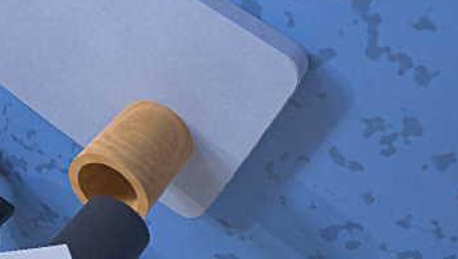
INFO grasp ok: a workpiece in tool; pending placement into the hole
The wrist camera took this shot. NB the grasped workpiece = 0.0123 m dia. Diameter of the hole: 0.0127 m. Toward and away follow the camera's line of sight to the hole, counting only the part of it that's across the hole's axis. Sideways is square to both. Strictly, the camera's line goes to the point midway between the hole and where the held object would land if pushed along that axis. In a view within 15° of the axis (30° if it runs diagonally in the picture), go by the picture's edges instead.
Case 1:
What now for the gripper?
Tilt the workpiece's tail end 2 deg toward the camera, pivoting on its tip. Shift the workpiece 5 mm left and 6 mm away from the camera. Then push it straight in.
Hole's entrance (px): (107, 190)
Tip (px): (119, 221)
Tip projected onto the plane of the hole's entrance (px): (142, 192)
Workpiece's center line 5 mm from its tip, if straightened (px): (102, 241)
